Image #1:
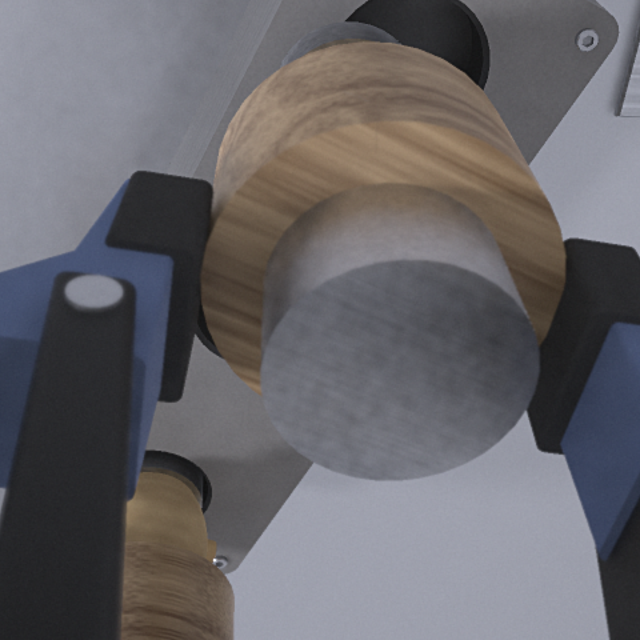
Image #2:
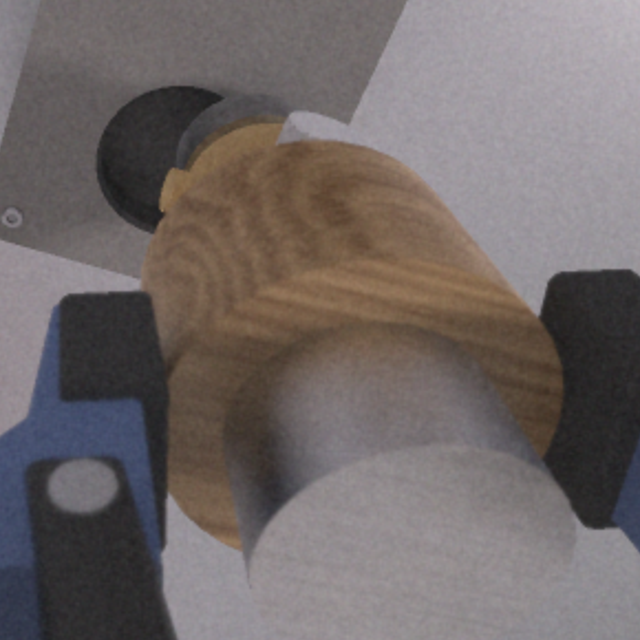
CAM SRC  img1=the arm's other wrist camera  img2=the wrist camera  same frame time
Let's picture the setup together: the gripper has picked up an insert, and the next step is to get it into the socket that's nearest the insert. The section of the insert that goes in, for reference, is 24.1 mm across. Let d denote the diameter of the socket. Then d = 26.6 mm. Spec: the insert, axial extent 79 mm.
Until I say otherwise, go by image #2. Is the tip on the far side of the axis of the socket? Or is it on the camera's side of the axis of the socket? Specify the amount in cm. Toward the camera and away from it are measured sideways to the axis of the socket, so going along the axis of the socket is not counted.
0.1 cm to the camera's side
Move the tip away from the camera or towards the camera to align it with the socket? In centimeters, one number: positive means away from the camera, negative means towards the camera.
+0.1
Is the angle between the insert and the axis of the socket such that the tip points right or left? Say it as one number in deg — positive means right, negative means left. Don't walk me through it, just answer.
-2
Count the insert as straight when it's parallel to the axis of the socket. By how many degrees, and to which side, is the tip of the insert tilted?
2° to the left
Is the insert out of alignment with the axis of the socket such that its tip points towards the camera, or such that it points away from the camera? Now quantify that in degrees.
3 degrees towards
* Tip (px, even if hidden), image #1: (345, 85)
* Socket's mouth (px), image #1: (408, 69)
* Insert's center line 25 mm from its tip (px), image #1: (356, 145)
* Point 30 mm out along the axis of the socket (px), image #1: (441, 146)
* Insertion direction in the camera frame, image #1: [-0.08, -0.55, 0.83]
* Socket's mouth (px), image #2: (178, 164)
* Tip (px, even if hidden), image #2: (244, 153)
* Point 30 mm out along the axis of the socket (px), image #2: (189, 249)
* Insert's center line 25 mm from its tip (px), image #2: (274, 228)
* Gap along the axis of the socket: 0.3 cm
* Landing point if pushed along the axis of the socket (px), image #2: (242, 146)
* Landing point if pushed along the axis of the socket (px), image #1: (343, 79)
